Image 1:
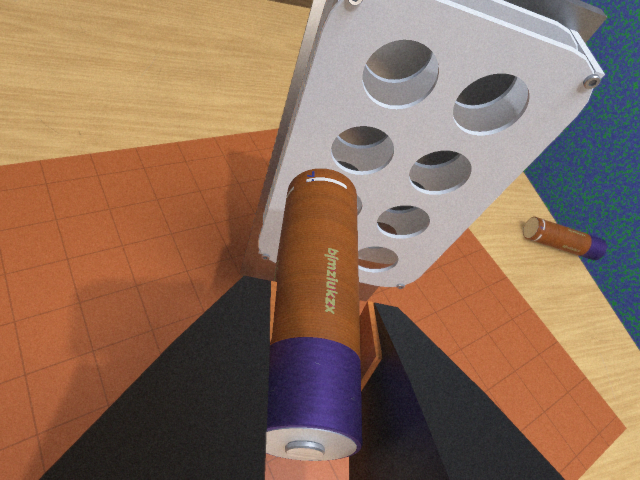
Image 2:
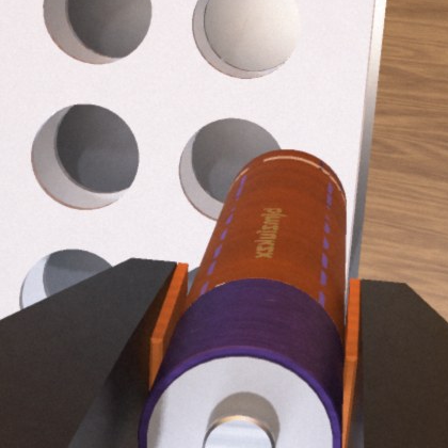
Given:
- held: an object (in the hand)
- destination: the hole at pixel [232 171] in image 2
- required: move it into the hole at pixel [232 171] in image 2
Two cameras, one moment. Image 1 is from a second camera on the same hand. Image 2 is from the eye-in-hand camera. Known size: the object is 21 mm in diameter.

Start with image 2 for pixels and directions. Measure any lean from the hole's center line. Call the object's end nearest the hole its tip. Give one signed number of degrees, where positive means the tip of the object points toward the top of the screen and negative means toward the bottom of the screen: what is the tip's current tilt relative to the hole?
6
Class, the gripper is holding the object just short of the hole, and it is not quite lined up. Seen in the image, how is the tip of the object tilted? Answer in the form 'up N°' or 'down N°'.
up 6°
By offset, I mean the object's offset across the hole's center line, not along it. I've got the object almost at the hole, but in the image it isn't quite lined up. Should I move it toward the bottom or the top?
top
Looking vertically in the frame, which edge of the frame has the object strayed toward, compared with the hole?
The bottom edge
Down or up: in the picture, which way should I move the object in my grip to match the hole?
up
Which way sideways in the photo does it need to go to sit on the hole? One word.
left
